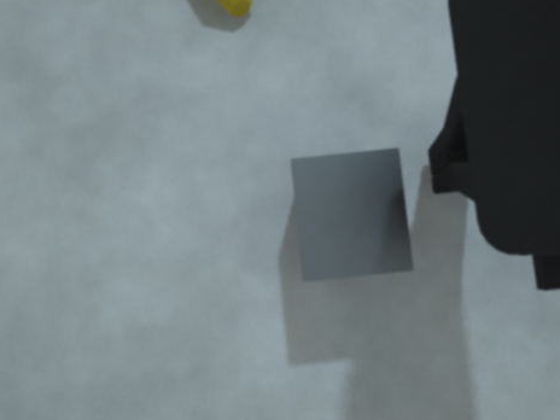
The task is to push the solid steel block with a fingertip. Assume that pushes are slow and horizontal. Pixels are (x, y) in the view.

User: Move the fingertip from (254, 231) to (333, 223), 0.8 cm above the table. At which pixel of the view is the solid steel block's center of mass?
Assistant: (349, 218)

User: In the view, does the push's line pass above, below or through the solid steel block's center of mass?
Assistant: Through it

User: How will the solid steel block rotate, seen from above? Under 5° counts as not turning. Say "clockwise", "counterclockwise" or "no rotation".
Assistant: no rotation
